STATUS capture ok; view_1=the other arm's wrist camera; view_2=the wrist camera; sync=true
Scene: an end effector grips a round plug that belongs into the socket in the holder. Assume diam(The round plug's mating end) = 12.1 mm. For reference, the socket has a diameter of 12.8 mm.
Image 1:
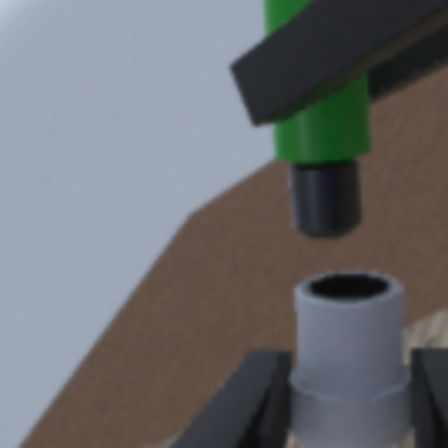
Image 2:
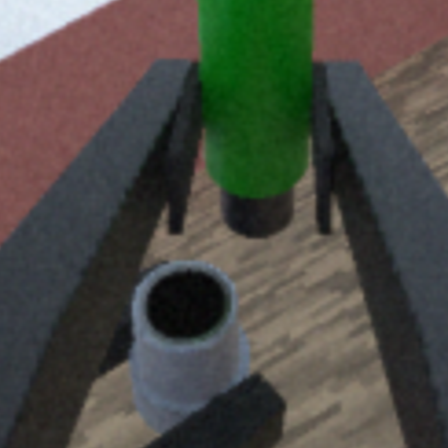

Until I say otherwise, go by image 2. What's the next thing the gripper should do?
Tilt the round plug's rear end 3° toward the camera, pivoting on its leading end. Move the round plug 12.1 mm left and 12.7 mm toward the camera. Then guide it straight in.
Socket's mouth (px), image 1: [349, 286]
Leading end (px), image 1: [328, 233]
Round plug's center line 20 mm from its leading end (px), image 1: [320, 118]
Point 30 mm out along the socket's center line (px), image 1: [346, 96]
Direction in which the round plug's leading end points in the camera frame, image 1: [0.05, 0.97, 0.23]
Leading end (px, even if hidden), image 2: [257, 217]
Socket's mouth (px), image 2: [185, 303]
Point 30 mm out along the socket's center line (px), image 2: [175, 180]
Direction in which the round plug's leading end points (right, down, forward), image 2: [-0.03, 0.81, 0.58]
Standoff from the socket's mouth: 4.0 mm
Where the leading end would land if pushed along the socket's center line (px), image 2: [257, 231]
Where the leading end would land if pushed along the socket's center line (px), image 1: [329, 255]
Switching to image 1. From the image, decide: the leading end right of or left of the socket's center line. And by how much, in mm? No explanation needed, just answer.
Left, 3.3 mm
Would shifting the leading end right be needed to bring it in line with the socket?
Yes
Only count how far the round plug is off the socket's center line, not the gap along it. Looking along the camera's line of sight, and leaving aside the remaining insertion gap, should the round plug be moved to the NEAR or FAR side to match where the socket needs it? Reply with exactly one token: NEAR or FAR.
NEAR
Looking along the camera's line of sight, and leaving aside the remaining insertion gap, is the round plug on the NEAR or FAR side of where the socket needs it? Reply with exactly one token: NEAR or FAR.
FAR
